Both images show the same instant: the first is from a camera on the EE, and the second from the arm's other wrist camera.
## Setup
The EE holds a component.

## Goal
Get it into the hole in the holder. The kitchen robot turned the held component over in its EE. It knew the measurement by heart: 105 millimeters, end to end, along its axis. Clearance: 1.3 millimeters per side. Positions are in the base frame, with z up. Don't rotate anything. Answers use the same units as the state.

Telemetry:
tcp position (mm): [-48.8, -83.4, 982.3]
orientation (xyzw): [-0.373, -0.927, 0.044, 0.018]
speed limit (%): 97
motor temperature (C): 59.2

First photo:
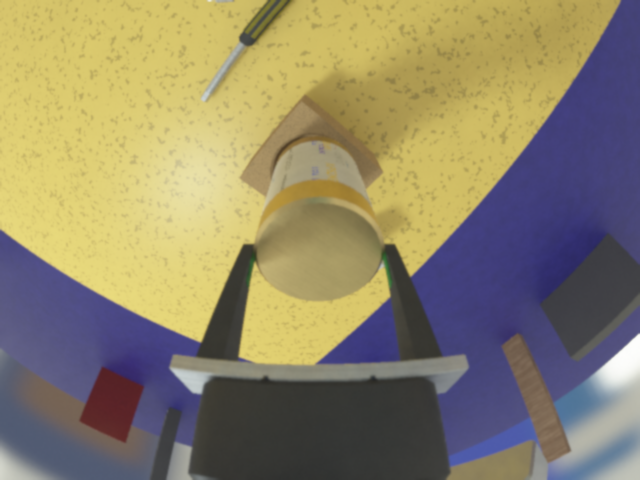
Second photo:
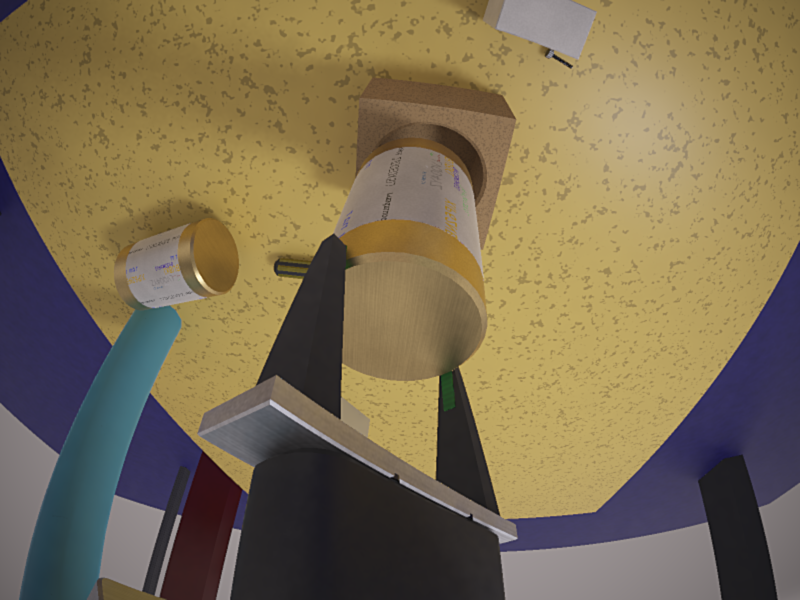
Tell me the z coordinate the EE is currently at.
982.3 mm
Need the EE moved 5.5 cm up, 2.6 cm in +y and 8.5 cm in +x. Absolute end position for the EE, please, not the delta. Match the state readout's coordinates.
[36.2, -57.4, 1037.3]
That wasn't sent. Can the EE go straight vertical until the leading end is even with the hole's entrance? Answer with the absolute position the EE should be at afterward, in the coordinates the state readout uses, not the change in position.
[-48.8, -83.4, 966.6]
